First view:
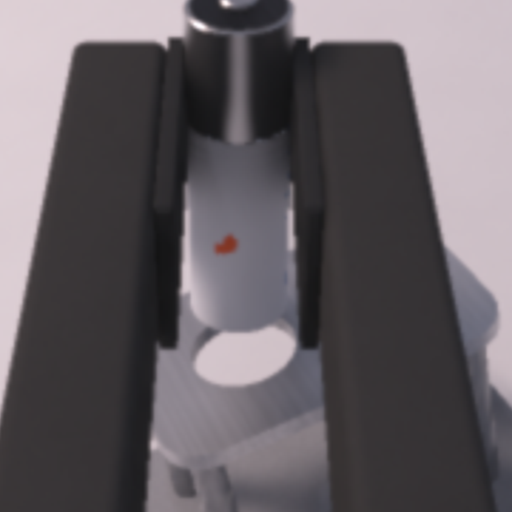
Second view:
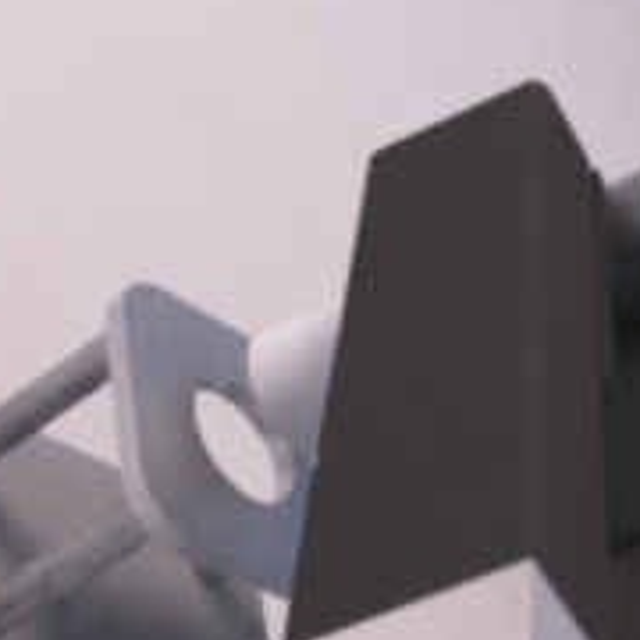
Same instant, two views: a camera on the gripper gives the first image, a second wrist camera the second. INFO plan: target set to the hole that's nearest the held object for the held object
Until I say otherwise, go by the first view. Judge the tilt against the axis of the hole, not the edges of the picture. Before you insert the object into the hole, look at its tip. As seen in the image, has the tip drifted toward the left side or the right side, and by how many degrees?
The left side, 10 degrees
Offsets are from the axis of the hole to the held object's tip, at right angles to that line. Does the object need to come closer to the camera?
Yes.
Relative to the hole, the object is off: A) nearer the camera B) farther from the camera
B
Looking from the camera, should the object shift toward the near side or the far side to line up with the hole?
Near side
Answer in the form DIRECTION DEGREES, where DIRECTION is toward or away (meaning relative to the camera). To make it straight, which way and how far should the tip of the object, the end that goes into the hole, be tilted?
toward 2
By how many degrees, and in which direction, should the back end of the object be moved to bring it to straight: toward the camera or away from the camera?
2°, away from the camera
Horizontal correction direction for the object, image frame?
left
